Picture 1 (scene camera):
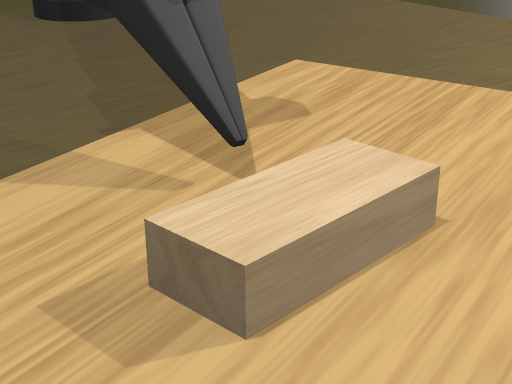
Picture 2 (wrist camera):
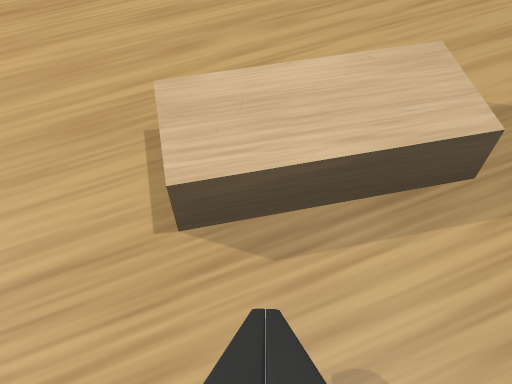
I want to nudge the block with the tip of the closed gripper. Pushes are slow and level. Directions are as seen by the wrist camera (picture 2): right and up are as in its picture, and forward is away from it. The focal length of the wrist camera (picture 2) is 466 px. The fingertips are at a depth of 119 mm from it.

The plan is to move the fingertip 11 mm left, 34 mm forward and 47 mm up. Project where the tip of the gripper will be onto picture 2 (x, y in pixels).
[231, 146]

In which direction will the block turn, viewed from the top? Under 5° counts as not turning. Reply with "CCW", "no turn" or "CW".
CW

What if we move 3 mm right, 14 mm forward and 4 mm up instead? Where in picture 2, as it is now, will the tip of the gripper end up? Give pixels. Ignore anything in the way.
[274, 291]
